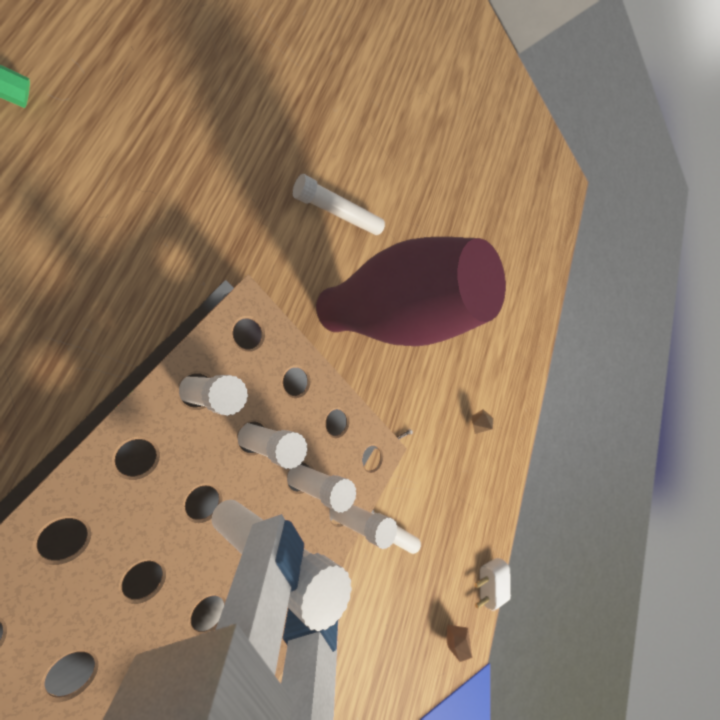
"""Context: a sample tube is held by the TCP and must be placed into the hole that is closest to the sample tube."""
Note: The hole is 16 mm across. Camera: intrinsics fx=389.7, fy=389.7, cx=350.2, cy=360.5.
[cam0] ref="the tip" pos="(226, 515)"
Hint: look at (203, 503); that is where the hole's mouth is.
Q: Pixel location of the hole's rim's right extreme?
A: (220, 499)
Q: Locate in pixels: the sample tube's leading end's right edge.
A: (239, 511)
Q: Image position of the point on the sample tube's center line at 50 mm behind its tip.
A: (288, 565)
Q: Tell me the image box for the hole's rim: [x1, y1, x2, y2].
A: [185, 485, 220, 520]
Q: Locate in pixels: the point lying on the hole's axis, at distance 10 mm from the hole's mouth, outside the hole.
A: (210, 509)
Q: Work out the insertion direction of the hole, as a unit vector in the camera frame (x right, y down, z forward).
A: [-0.62, 0.01, 0.79]
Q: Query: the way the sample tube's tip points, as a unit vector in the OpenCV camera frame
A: [-0.62, 0.01, 0.79]
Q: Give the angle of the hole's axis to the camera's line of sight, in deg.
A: 25°
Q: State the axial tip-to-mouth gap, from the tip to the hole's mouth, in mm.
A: 35 mm
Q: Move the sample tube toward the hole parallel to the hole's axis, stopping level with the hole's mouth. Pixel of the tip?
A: (199, 492)
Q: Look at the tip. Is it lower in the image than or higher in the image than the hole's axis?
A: Higher
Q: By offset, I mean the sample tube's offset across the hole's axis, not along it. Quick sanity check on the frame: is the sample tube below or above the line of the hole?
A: Above
